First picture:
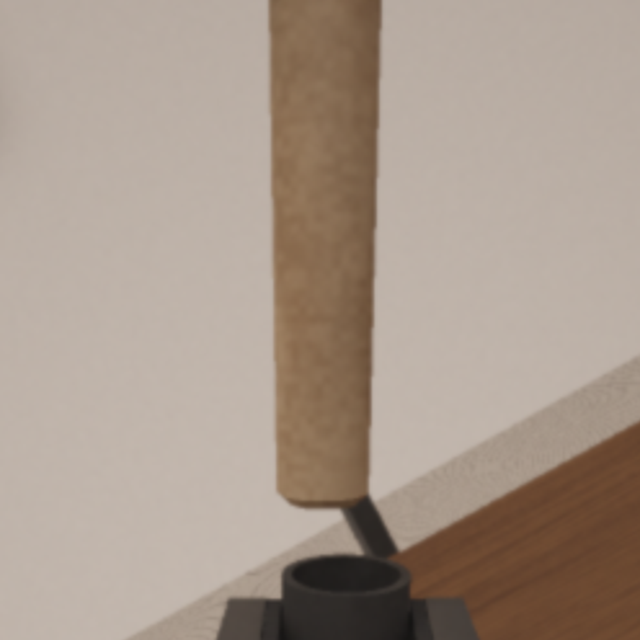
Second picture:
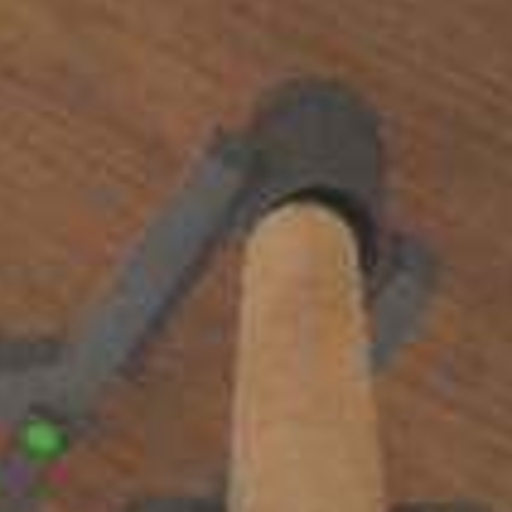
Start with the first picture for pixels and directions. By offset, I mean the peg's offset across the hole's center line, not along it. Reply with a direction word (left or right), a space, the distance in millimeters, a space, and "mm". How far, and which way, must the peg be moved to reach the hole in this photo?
right 4 mm

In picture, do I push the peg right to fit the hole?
Yes

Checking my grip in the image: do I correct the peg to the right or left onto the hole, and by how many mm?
Right, 4 mm

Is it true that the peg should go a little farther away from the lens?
No

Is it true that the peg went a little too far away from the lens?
Yes
